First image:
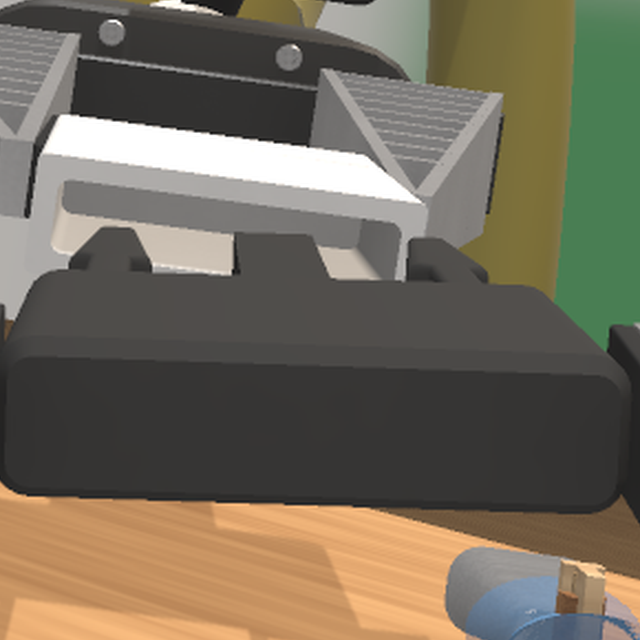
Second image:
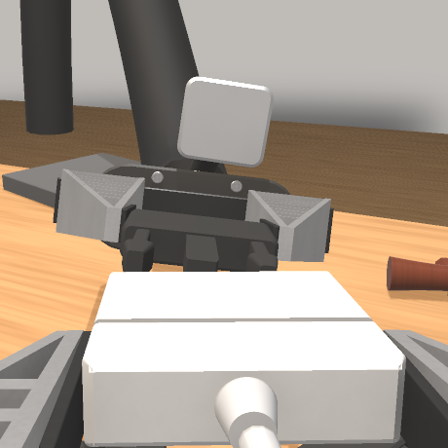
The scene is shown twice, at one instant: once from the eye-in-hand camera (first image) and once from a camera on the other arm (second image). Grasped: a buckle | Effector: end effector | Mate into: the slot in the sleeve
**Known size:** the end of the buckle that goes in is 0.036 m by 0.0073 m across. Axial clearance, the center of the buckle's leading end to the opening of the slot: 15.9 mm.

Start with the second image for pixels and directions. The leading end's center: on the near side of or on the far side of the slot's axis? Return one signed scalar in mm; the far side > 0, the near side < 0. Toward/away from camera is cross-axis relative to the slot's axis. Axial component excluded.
-1
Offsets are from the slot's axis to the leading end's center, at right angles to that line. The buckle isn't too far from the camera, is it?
No, it isn't.
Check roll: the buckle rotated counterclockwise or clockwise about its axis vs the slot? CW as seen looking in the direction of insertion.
Counterclockwise
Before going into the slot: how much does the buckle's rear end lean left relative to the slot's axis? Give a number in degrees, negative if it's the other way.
-2
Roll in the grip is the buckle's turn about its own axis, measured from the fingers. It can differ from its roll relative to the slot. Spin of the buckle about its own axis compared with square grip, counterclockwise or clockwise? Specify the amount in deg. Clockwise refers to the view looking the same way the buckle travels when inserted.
0°
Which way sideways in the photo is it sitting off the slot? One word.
left
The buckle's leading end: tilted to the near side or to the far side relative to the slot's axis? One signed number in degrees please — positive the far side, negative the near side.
-1
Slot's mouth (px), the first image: (227, 237)
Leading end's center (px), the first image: (270, 270)
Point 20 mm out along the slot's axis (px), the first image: (243, 284)
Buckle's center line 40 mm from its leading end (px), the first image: (312, 428)
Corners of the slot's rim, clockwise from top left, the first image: (59, 178), (403, 223), (392, 296), (48, 251)
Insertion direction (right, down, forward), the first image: [-0.05, -0.05, 1.00]
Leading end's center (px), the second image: (200, 274)
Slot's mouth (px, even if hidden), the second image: (220, 304)
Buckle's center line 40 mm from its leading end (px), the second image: (198, 233)
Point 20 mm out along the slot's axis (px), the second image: (212, 271)
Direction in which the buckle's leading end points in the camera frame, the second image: [-0.01, 0.16, -0.99]
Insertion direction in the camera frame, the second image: [0.03, 0.17, -0.98]
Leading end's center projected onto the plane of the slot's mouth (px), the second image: (205, 300)
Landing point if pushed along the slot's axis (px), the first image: (254, 234)
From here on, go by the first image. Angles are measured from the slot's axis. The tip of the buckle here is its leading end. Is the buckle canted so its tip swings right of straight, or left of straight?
Right
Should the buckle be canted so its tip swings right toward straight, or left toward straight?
Left
